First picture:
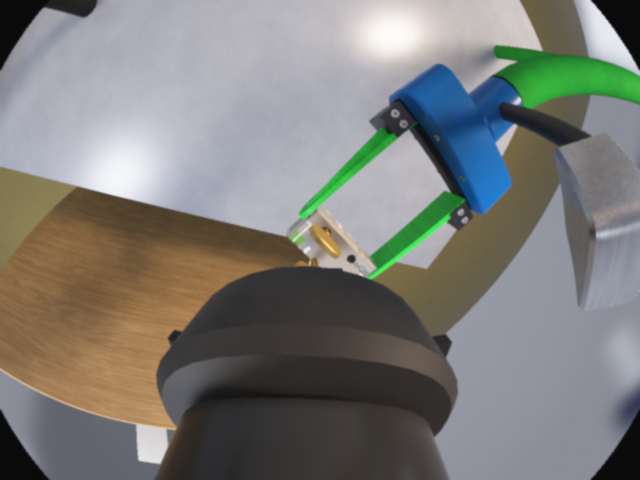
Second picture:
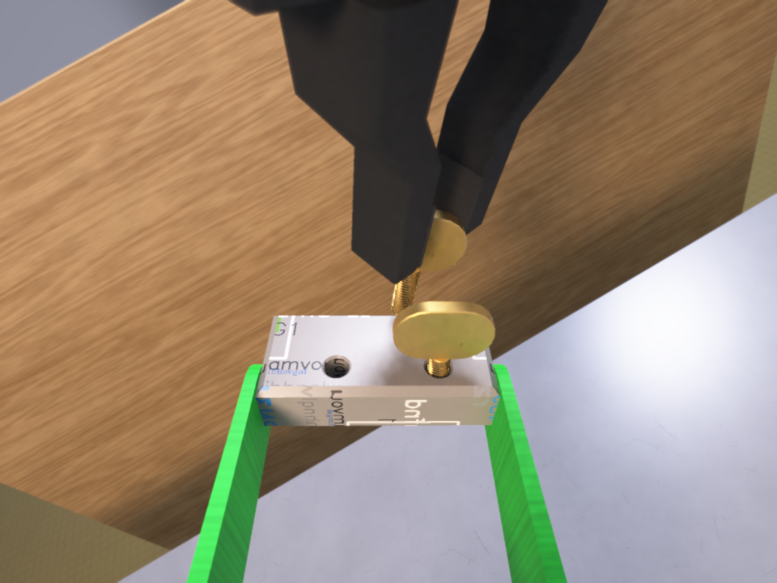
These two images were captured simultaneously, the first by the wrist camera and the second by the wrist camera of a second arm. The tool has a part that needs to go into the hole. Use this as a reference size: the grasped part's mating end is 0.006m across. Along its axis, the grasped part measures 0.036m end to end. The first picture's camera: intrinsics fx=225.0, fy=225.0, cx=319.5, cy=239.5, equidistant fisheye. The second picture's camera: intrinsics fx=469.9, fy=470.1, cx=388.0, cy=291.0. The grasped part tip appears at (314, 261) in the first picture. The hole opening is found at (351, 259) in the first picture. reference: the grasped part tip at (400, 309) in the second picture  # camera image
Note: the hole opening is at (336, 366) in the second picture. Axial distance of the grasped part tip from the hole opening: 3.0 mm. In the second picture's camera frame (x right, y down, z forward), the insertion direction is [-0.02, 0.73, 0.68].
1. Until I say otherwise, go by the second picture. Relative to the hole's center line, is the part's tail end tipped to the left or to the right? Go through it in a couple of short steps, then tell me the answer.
Leading end at (400, 309)
10 mm back along its center line: (406, 286)
If it were straight, that would be at (401, 284)
The difference has a component of 4.1 px to the right
At about 3.52 px/mm, that's 4.1 / 3.52 = 1.2 mm
Its tail end leans asin(1.2 / 10) = 7° that way, so its leading end points to the left
Final answer: right

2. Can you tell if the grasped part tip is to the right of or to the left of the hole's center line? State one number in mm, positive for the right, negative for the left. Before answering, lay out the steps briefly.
Leading end at (400, 309), hole at (336, 366)
Gap along the axis ≈ 3.0 mm
Pushed straight in, it lands at (400, 316)
Its miss has a component of 64.4 px to the right
Scale that way ≈ 3.48 px/mm
Offset = 64.4 / 3.48 = 18.5 mm
Final answer: 18.5

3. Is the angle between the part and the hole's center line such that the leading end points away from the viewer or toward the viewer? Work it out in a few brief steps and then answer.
If it were straight, the part would be seen about 45° from end-on
It's seen about 42° from end-on
Its tail end leans 45 - 42 = 3° toward the viewer, so its leading end points away from the viewer
Final answer: away

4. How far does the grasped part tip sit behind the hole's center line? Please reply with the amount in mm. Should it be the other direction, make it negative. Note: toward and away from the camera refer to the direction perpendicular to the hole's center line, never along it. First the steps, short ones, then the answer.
The second picture: leading end at (400, 309), hole at (336, 366)
The first picture: leading end at (314, 261), hole at (351, 259)
Let g be the gap along the axis, d the offset away from the second picture's camera, and s the offset to the right in the second picture
s ≈ 18.5 mm
In the second picture it looks 14.6 mm out along the axis: 0.62 g + 0.78 d - 0.09 s = 14.6
In the first picture it looks -24.9 mm across the axis (right is positive): -0.89 d - 0.46 s = -24.9
Solving: g = 3.1 mm, d = 18.4 mm
Final answer: 18.4
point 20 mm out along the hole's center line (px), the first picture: (355, 274)
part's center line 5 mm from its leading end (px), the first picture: (313, 264)
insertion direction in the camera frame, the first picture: [-0.01, -0.41, 0.91]
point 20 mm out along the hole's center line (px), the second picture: (331, 315)
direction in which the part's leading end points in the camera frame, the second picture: [-0.13, 0.68, 0.72]
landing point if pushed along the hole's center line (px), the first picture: (314, 259)
